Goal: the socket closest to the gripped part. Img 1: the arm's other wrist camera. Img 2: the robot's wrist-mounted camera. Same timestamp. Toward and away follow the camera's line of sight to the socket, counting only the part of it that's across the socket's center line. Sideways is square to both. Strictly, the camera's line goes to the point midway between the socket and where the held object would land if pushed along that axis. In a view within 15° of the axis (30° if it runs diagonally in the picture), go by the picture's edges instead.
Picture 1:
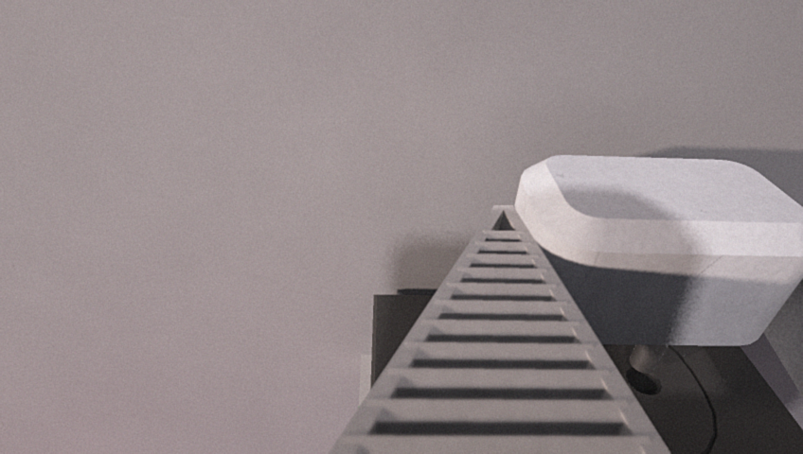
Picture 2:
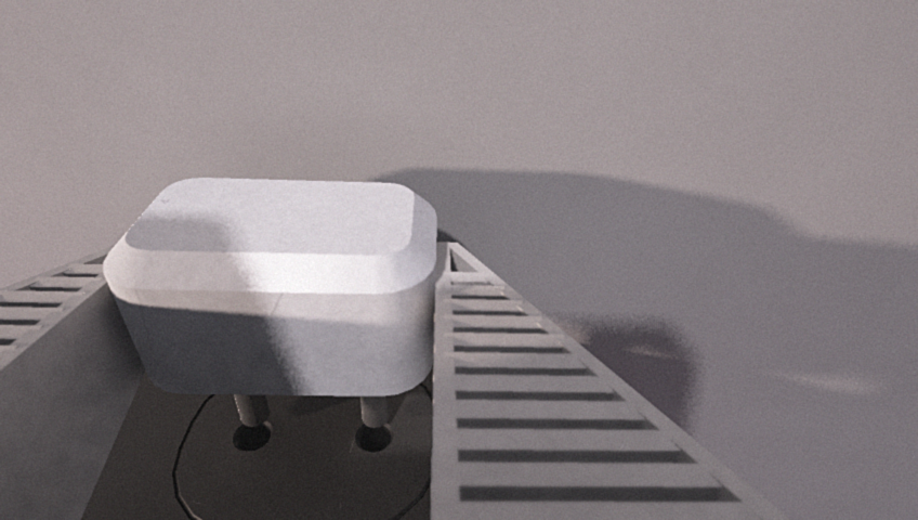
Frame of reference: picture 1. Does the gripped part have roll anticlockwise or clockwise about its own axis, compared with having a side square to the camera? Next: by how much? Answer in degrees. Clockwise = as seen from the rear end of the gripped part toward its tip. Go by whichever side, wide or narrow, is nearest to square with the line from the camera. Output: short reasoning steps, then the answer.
Across its tip, its midline runs from (527, 364) to (651, 365)
Square to the camera, that would run from (530, 335) to (657, 397)
So it's rolled about 36° anticlockwise
So: Anticlockwise, 36°
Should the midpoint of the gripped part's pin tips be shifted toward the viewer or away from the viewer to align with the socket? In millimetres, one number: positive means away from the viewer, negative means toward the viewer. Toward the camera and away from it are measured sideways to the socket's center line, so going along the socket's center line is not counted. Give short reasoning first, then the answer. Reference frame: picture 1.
Picture 1: tip at (590, 364), socket at (592, 380)
Picture 2: tip at (316, 417), socket at (314, 435)
Let g be the gap along the axis, d the offset away from picture 1's camera, and s the offset to the right in picture 1
s ≈ -1.3 mm
In picture 1 it looks 2.4 mm out along the axis: 0.67 g + 0.74 d + 0.01 s = 2.4
In picture 2 it looks 0.8 mm across the axis (right is positive): 0.82 d + 0.57 s = 0.8
Solving: g = 1.5 mm, d = 1.9 mm
So: -1.9
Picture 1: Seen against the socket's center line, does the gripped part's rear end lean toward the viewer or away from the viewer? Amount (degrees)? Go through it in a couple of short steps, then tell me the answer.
Tip at (590, 364)
30 mm back along its center line: (647, 234)
If it were straight, that would be at (647, 234)
The difference has a component of 0.0 px toward the viewer
At about 3.57 px/mm, that's 0.0 / 3.57 = 0.0 mm
Its rear end leans asin(0.0 / 30) = 0° that way
So: 0°
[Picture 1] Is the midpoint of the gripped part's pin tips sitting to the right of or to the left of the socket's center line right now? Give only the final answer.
Left
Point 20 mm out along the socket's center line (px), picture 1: (628, 301)
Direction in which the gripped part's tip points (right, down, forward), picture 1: [-0.04, 0.81, 0.59]
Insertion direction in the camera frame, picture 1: [-0.04, 0.81, 0.59]
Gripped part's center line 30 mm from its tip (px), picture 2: (290, 268)
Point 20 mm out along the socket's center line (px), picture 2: (297, 345)
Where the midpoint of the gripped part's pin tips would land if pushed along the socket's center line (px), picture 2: (317, 423)
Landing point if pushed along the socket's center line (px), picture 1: (588, 369)
